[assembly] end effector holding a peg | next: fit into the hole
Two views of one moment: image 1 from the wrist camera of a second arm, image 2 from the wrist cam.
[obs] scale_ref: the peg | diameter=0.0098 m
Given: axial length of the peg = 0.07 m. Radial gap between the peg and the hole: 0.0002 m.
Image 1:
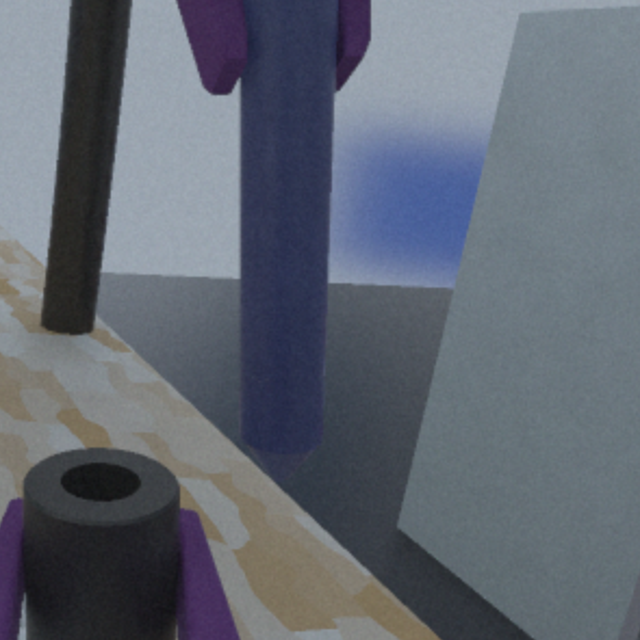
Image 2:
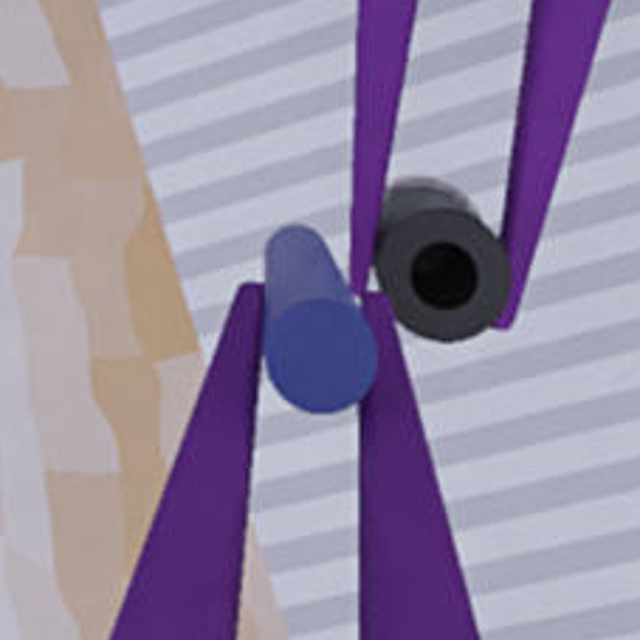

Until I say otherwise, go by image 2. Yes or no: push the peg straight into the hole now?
No. Swing the peg's back end 3.2° to the left and 2.1° toward the bottom of the picture, pivoting on its leading end. Move the peg 22.1 mm to the right and 3.0 mm toward the bottom of the picture. Then slide it straight in.
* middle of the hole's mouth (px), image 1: (100, 481)
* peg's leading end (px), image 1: (279, 476)
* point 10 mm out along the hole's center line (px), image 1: (100, 408)
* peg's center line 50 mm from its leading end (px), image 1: (287, 67)
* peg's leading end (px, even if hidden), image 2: (295, 253)
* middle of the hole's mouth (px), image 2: (444, 275)
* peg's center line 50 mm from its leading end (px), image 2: (310, 313)
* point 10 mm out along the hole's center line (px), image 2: (452, 289)
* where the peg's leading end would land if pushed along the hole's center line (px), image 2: (295, 252)
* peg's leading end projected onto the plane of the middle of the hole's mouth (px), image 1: (279, 481)
